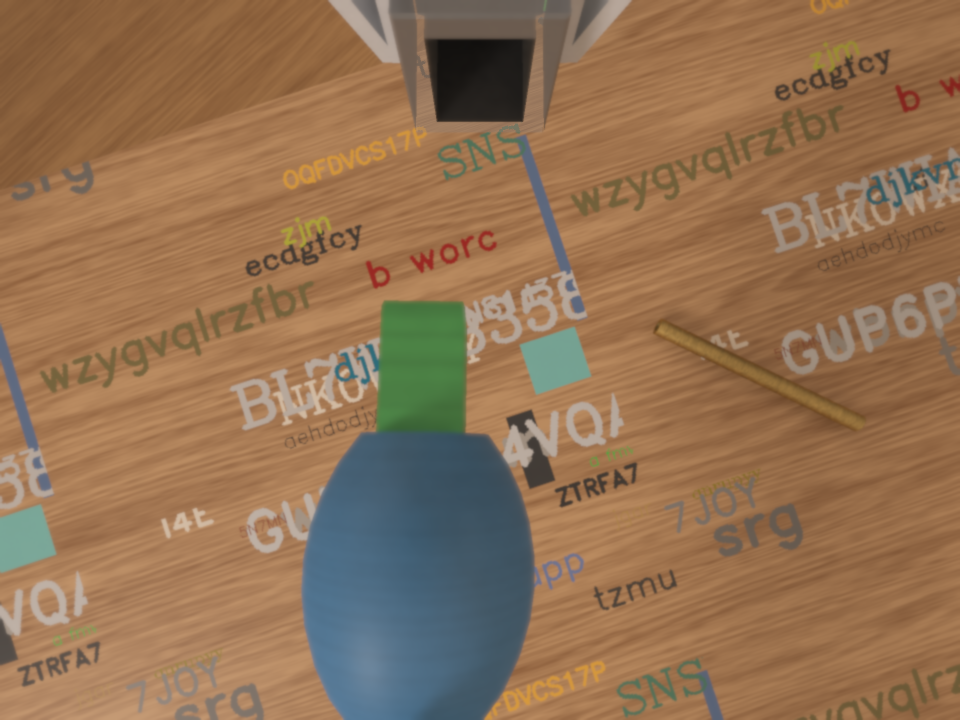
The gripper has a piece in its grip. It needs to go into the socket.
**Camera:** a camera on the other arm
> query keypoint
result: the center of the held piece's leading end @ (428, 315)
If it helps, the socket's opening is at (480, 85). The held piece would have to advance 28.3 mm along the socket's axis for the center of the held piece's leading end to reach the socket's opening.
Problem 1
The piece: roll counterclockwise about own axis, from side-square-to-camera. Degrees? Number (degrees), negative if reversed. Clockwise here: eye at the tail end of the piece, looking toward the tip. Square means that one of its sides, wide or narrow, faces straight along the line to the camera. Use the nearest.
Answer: +6
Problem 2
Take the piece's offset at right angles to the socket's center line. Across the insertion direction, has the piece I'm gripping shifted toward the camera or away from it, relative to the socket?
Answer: It has shifted away from the camera.
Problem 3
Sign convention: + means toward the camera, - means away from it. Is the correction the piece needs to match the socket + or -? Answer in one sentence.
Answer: The correction is +.
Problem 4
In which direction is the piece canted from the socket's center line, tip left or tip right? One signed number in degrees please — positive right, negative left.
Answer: +1
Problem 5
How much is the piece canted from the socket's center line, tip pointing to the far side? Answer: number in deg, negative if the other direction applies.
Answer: +4
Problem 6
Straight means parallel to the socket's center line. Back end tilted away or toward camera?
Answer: toward
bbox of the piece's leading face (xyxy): [384, 300, 465, 327]
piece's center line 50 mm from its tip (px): (417, 711)
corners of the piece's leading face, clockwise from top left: (384, 300), (462, 301), (465, 327), (401, 326)
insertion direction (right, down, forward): [0.00, -1.00, 0.09]
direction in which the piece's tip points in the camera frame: [0.01, -0.99, 0.16]
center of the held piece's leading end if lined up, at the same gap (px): (480, 304)
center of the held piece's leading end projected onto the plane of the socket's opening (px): (430, 119)
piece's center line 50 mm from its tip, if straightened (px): (425, 696)
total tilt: 4 deg
